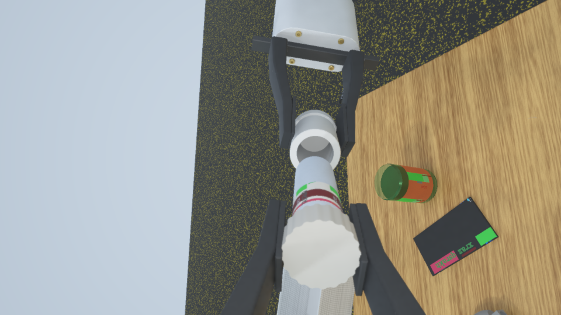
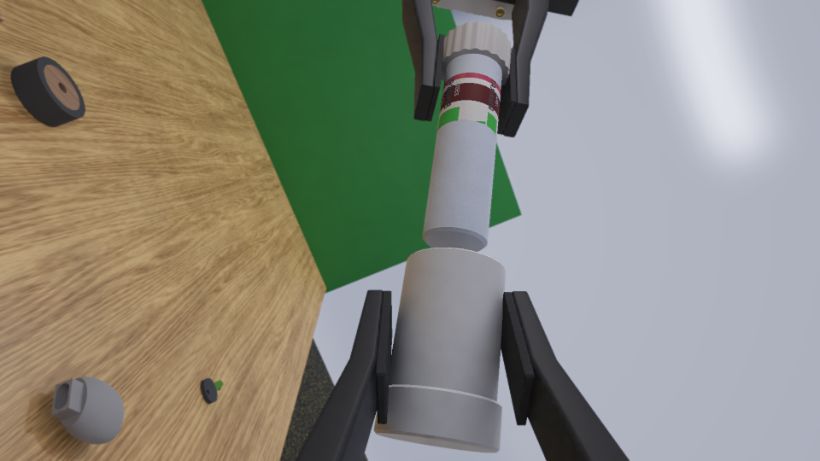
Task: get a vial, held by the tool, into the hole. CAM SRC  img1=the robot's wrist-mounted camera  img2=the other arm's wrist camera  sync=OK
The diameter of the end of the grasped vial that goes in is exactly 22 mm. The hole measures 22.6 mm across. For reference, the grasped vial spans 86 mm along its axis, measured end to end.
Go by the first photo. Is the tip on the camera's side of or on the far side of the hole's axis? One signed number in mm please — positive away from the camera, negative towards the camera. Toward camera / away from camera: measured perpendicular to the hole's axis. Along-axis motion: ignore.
8.4
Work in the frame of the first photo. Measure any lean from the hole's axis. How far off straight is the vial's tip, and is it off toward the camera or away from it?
2.5°, away from the camera
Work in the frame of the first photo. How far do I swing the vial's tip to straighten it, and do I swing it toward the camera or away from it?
2.5°, toward the camera
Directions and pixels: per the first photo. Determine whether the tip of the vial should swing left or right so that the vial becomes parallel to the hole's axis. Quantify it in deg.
right, 0.9°
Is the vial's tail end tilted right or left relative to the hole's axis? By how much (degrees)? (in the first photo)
right, 0.9°
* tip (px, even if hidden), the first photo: (314, 173)
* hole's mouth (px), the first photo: (315, 153)
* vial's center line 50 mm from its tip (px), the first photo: (317, 211)
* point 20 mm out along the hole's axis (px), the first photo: (315, 165)
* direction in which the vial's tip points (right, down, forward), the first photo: [0.07, -0.29, 0.96]
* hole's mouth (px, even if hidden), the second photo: (455, 267)
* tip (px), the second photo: (454, 243)
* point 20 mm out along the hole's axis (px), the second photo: (462, 211)
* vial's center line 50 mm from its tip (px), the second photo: (468, 120)
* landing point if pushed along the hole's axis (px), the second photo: (450, 276)
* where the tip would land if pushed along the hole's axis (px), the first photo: (314, 166)
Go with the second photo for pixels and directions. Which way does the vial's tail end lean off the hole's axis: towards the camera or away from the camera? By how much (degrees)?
towards, 2.7°
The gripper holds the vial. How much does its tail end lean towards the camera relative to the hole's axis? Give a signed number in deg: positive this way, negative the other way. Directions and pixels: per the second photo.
2.7
